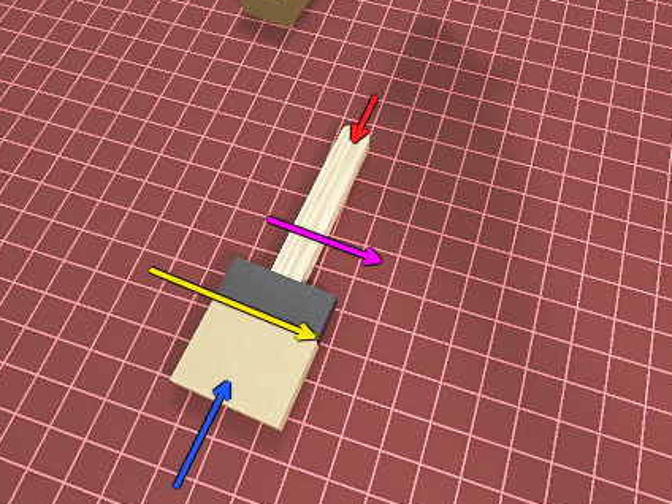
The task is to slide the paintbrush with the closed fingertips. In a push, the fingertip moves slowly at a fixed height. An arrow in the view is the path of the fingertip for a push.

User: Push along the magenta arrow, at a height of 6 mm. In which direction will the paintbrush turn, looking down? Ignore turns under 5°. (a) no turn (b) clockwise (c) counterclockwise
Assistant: b
